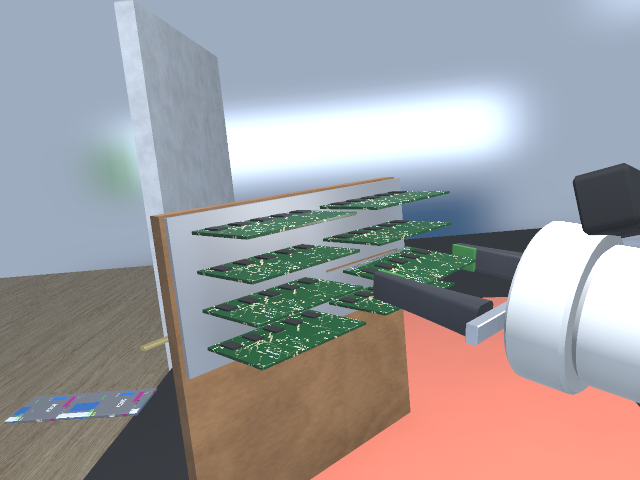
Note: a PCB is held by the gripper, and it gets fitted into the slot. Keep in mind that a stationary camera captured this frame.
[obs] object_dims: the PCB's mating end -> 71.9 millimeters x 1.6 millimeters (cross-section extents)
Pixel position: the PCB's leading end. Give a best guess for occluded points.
(377, 258)

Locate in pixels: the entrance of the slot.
(364, 259)

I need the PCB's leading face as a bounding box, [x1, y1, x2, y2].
[344, 246, 406, 272]

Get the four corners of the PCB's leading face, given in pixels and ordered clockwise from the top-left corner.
(344, 269), (406, 246), (406, 248), (344, 272)

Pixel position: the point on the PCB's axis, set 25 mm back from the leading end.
(410, 265)

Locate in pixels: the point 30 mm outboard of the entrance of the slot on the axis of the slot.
(400, 263)

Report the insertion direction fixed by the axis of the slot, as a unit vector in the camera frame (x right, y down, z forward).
[-0.70, -0.05, 0.72]

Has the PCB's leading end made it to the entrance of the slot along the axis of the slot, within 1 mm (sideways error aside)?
no

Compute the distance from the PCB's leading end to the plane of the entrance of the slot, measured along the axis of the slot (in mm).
11.5

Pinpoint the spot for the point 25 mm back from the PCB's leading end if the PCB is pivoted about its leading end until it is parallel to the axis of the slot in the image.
(408, 261)

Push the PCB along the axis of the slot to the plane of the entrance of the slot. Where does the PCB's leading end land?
(364, 257)

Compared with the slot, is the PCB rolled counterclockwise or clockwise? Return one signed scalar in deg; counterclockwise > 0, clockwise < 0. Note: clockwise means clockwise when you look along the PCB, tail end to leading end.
0

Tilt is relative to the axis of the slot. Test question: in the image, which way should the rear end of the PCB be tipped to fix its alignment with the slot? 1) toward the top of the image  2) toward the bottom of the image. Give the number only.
1

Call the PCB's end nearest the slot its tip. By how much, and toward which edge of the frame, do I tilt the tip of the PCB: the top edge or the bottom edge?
5° toward the bottom edge

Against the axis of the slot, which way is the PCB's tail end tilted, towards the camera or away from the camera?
away

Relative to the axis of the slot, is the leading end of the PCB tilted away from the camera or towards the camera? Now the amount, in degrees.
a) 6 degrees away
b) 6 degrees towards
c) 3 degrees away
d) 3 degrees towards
b

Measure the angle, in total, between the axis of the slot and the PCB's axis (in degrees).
8
